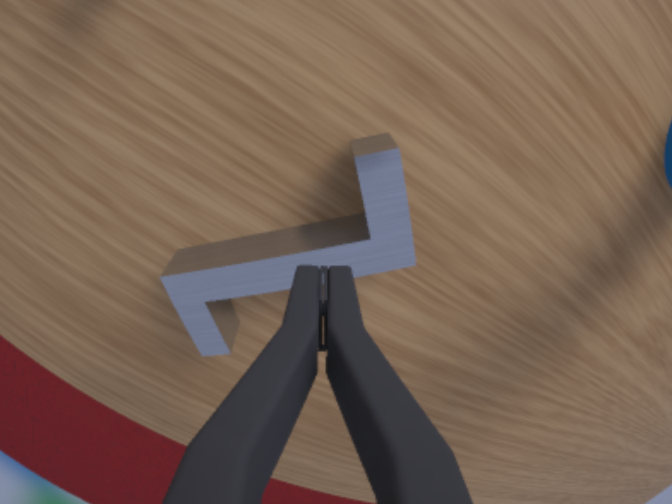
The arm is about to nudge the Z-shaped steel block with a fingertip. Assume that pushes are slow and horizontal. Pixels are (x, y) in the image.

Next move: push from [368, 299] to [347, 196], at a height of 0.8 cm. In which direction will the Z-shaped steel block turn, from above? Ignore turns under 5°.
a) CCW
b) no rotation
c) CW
a

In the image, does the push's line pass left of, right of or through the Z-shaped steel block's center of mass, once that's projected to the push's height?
Right of it
